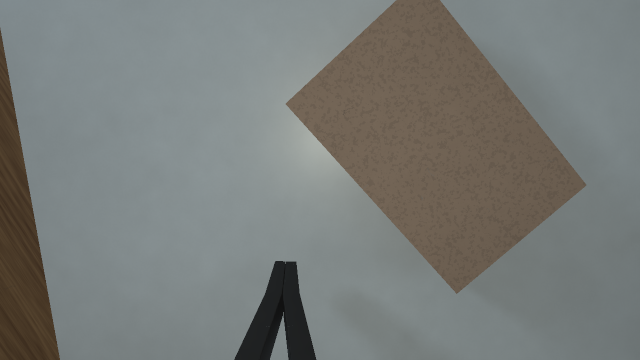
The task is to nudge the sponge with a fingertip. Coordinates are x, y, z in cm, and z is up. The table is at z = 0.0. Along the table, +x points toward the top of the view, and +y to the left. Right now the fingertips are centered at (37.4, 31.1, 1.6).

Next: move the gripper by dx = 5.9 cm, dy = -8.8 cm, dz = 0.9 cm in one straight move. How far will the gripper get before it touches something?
About 4.2 cm
